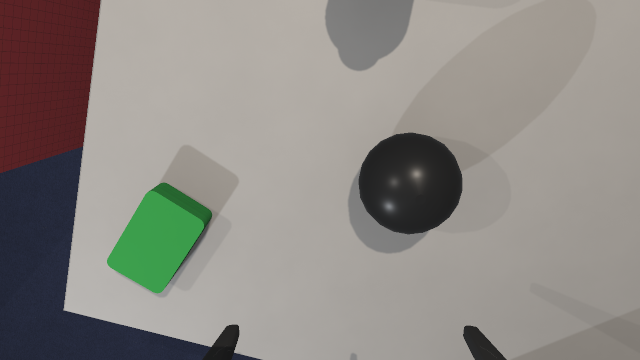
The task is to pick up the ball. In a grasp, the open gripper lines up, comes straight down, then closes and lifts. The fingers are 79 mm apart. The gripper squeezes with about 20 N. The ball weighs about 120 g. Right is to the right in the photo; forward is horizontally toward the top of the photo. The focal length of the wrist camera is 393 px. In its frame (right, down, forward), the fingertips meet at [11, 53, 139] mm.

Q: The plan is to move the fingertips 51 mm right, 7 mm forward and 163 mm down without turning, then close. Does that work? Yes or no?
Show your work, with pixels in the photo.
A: Open fingertips: [354, 182] and [460, 182]
Their height above the table: 27 mm
Way in: clear.
The fingers overlap it by 45 mm from their tips.
Width at the pads: 72 mm
Once gripped, the pads press on it head-on.
Weight: about 120 g
Center of mass: [409, 183], 2 mm horizontally from the middle of where it's gripped
The pads can hold that.
Answer: Yes

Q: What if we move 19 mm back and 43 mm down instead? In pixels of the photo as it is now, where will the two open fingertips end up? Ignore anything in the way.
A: [261, 305] and [428, 306]

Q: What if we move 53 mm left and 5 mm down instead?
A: [97, 319] and [311, 320]
